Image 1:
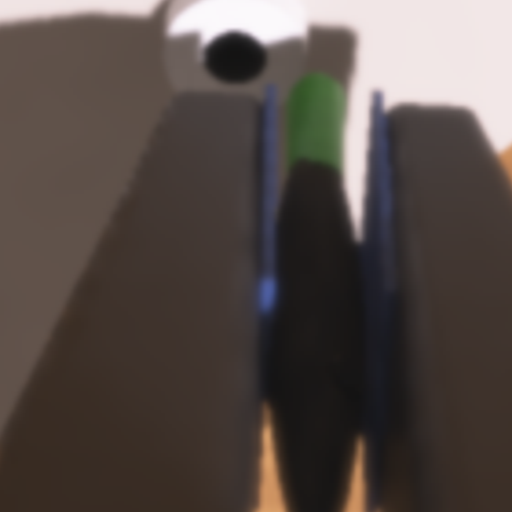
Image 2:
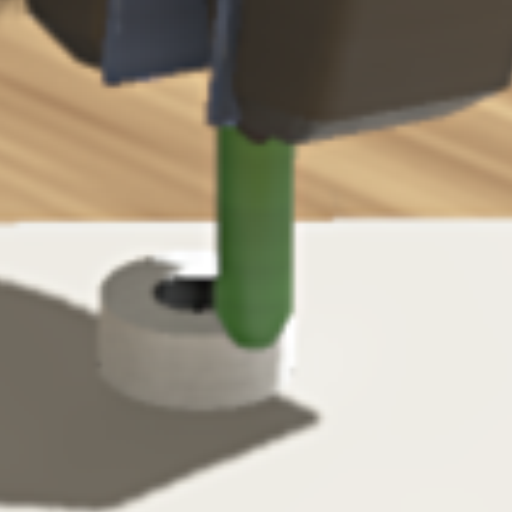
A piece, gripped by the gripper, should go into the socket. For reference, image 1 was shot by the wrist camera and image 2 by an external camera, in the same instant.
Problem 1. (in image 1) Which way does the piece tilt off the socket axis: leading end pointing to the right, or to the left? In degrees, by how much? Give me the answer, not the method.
0 degrees
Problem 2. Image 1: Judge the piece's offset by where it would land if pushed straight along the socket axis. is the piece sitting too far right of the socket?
yes
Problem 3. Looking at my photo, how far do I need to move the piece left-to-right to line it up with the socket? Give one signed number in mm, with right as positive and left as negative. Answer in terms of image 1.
-5.2 mm
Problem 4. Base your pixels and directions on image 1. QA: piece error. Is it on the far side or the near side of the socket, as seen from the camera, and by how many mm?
Far side, 2.0 mm
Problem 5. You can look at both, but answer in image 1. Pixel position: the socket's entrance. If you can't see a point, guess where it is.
(234, 57)
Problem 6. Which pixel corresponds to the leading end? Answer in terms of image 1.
(316, 87)
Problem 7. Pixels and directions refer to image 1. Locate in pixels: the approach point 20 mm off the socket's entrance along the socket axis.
(225, 242)
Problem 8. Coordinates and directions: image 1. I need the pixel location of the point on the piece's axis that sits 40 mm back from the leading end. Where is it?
(314, 505)
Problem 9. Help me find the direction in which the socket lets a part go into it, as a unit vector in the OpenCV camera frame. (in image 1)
[0.06, -0.55, 0.83]
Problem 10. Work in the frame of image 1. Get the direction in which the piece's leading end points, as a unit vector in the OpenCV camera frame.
[0.06, -0.55, 0.83]
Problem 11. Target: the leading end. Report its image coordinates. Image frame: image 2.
(254, 339)
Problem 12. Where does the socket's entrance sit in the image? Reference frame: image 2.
(196, 293)
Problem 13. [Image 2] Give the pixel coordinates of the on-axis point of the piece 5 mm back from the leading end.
(254, 235)
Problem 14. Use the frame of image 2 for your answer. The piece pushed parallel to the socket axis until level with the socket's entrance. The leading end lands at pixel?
(254, 342)
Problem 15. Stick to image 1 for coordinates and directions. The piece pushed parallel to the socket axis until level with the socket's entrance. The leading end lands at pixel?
(316, 86)
